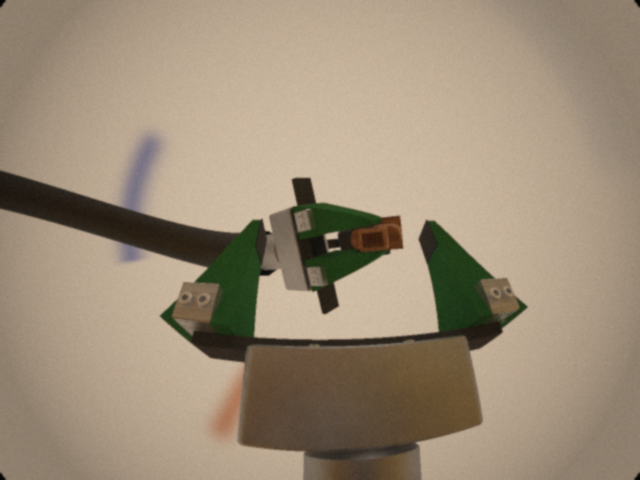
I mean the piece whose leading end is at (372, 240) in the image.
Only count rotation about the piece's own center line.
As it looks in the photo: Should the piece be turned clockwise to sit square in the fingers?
No

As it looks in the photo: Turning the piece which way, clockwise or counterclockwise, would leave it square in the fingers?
Counterclockwise

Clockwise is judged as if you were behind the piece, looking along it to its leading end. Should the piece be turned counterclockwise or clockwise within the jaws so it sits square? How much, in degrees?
6 degrees clockwise
